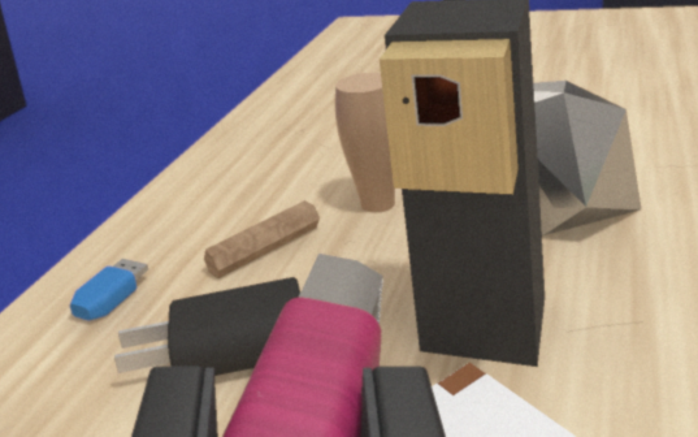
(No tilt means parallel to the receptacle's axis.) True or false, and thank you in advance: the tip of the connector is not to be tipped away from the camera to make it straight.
True
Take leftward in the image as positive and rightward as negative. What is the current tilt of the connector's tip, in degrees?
4°
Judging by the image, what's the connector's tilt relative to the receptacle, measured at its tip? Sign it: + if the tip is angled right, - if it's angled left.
-4°
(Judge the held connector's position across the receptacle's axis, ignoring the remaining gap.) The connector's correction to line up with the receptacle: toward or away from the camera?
Away
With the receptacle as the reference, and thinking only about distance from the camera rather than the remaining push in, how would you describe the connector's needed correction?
Further from the camera
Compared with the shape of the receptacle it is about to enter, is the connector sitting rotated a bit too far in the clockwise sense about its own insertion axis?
Yes
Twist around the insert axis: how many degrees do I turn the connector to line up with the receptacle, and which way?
10°, counterclockwise
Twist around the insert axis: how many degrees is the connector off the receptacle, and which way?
10°, clockwise
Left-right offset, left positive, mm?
-1 mm
